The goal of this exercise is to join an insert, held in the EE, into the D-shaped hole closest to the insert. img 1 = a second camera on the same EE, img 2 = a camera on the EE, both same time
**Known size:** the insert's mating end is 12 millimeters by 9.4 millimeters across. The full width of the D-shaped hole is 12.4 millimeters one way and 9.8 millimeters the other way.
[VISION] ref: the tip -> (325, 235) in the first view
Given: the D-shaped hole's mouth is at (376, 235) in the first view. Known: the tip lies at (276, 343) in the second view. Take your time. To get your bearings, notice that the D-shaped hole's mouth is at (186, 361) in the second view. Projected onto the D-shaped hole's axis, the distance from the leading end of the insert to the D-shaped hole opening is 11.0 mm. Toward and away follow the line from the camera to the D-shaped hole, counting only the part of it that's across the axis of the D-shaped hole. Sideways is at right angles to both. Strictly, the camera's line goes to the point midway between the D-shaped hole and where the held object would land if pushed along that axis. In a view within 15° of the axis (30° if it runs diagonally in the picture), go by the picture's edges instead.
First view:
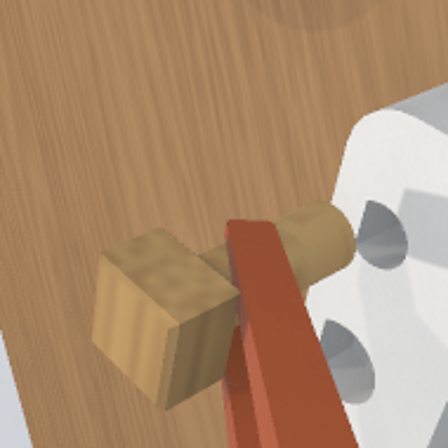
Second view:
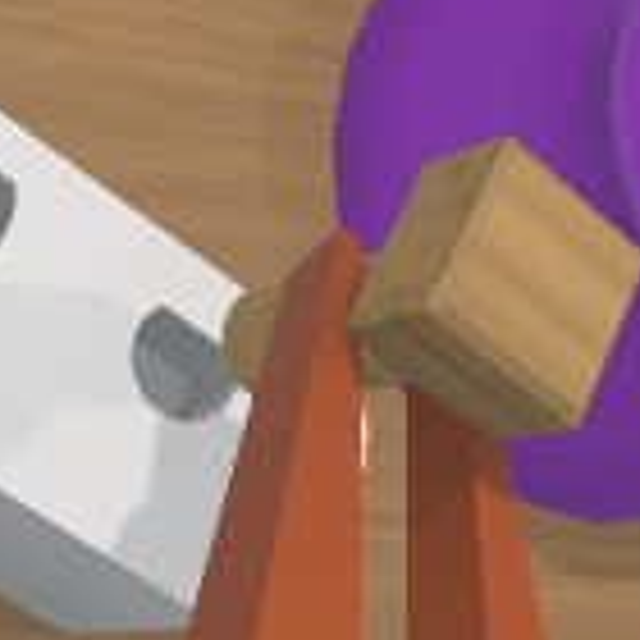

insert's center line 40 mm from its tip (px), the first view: (134, 330)
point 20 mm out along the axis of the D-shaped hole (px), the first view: (292, 277)
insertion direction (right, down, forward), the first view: [0.83, -0.31, 0.47]
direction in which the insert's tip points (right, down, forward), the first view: [0.80, -0.31, 0.51]
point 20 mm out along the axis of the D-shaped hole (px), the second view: (289, 327)
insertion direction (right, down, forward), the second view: [-0.56, 0.17, 0.81]
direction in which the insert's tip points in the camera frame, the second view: [-0.57, 0.13, 0.81]
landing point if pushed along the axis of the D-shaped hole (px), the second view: (220, 361)
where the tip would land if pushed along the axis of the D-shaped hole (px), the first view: (371, 213)
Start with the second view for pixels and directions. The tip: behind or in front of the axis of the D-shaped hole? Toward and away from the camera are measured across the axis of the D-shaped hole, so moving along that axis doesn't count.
behind
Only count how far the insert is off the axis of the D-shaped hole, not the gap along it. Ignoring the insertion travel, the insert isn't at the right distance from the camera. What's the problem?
It's too far from the camera.
